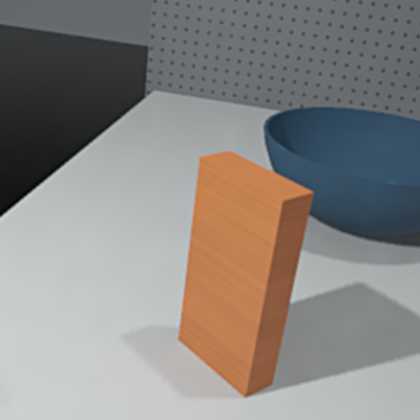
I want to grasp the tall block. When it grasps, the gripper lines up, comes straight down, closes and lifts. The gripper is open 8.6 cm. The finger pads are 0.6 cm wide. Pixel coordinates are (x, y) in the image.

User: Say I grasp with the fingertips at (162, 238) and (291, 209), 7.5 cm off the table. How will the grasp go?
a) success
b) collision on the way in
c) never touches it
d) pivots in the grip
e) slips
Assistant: a
